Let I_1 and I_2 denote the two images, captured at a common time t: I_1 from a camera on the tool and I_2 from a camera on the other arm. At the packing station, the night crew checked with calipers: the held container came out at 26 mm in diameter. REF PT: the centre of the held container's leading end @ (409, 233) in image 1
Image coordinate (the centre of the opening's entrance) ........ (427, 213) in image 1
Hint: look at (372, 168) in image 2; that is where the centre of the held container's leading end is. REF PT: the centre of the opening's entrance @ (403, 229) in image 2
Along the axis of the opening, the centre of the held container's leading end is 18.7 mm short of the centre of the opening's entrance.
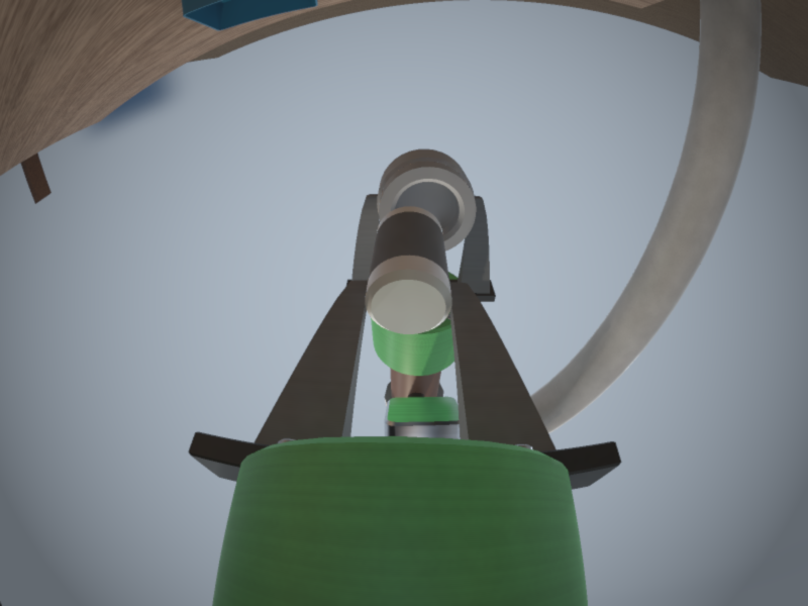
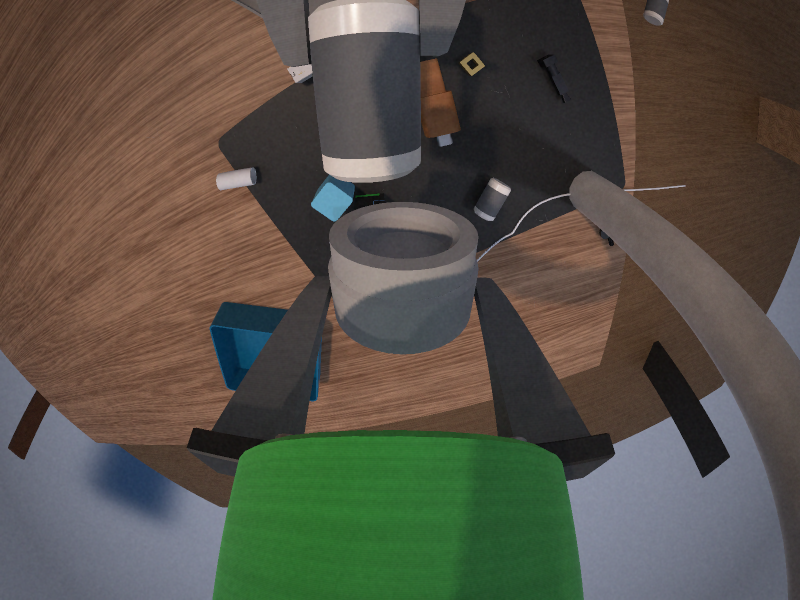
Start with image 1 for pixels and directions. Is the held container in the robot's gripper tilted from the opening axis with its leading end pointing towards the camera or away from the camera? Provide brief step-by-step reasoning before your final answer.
If it were straight, the held container would be seen about 28° from end-on
It's seen about 30° from end-on
Its rear end leans 30 - 28 = 2° away from the camera, so its leading end points towards the camera
Answer: Towards

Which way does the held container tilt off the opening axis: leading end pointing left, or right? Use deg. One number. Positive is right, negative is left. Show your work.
Leading end at (409, 233)
30 mm back along its center line: (408, 279)
If it were straight, that would be at (411, 276)
The difference has a component of 3.2 px left
At about 3.08 px/mm, that's 3.2 / 3.08 = 1.0 mm
Its rear end leans asin(1.0 / 30) = 2° that way, so its leading end points right
Answer: 2
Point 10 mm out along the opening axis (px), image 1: (429, 223)
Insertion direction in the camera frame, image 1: [-0.01, -0.65, 0.76]
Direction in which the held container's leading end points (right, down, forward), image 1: [0.02, -0.67, 0.74]
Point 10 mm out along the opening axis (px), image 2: (404, 197)
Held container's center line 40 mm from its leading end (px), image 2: (363, 21)
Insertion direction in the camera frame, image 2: [0.00, 0.78, 0.63]
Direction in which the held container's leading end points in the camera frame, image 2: [0.03, 0.75, 0.66]
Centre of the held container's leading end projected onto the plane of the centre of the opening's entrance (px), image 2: (374, 229)
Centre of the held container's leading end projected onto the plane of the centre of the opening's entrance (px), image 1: (408, 214)

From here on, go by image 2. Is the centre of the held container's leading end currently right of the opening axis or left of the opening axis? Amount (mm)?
Left, 8.5 mm

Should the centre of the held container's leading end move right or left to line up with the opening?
Right

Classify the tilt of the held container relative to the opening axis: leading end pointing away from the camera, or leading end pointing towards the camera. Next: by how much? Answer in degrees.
Away, 2°

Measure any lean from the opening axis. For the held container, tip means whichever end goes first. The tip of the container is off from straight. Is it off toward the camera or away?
away
